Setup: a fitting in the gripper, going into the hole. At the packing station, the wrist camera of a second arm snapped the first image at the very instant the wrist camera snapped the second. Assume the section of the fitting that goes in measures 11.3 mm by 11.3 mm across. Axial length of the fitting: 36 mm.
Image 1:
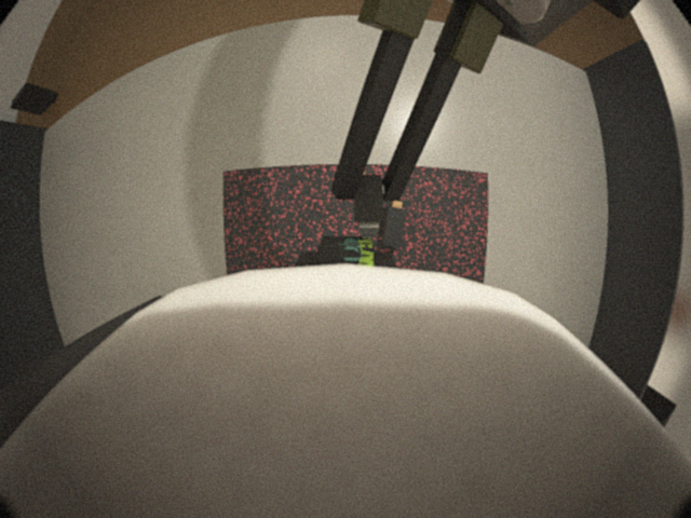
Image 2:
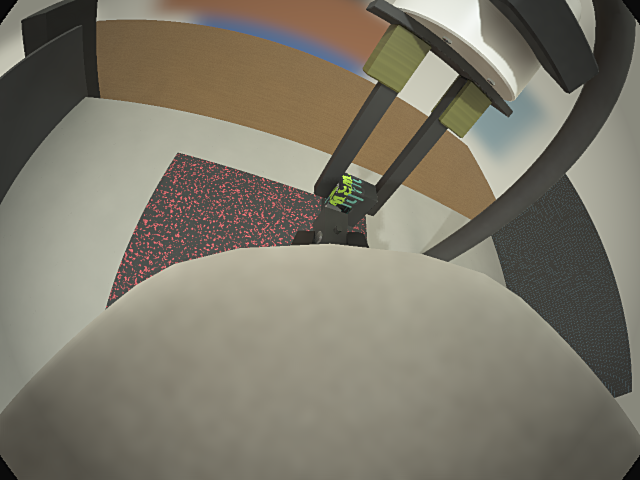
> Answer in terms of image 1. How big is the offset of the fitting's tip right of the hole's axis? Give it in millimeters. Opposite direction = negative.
8.8

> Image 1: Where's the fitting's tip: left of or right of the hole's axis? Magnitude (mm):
8.8 mm right

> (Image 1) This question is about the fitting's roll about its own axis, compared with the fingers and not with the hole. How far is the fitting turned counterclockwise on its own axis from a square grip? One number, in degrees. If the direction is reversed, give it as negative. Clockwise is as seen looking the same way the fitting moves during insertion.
-26

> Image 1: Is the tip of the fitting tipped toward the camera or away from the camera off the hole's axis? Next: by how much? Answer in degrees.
1 degree toward

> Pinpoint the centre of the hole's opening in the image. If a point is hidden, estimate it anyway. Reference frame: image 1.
(353, 239)

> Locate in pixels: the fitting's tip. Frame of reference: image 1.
(368, 237)

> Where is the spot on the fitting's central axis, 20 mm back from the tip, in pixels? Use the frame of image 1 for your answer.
(367, 202)

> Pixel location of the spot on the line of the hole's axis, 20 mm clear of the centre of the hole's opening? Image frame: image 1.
(353, 204)

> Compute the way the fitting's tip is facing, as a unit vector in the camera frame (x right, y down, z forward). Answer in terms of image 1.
[0.02, 0.98, 0.21]

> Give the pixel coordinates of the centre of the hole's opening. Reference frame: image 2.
(340, 210)

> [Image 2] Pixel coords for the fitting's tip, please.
(329, 208)

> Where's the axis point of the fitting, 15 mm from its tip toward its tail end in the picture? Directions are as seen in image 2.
(330, 225)

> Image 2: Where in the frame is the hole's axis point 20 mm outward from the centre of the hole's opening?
(341, 233)

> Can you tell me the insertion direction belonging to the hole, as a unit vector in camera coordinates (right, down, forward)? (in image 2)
[0.04, -0.81, 0.58]

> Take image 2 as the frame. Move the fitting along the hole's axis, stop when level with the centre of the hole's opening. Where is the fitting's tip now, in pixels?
(329, 206)

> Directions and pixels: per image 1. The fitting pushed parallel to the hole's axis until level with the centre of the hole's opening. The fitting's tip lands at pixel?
(368, 239)

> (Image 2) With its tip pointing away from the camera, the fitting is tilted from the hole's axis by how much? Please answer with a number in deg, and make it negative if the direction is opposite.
-2
